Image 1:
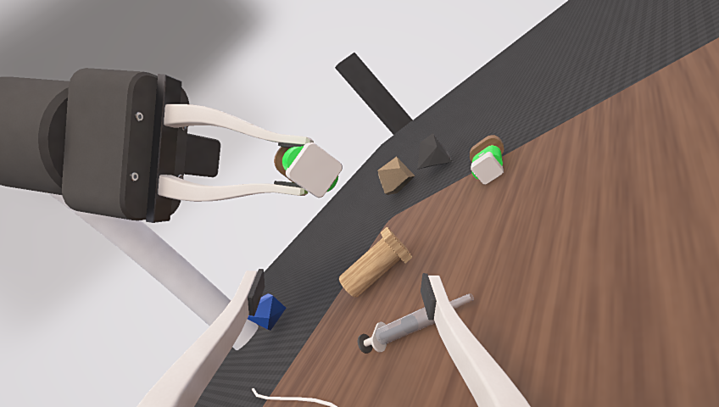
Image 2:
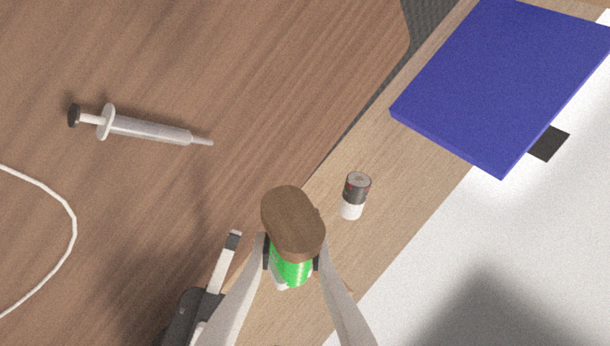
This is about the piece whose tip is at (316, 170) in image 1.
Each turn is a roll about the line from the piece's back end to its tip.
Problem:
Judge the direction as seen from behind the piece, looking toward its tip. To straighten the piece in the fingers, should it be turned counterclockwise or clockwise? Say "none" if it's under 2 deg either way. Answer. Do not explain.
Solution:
Clockwise

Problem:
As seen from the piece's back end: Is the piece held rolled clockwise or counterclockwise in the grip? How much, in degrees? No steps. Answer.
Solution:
28.9 deg counterclockwise
